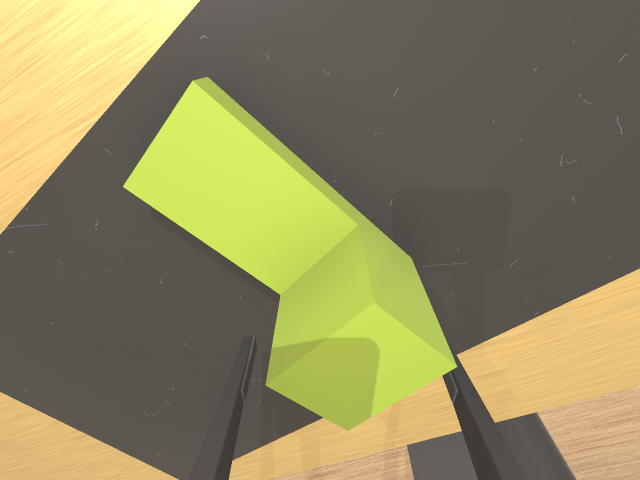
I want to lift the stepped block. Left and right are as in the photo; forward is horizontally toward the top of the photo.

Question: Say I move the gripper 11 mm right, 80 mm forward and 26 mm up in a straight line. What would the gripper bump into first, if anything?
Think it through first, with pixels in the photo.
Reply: Path of the gripper's tip: (344, 341) to (404, 199)
Height above the table: 39 mm to 65 mm
Nothing is in the way.
Answer: Nothing
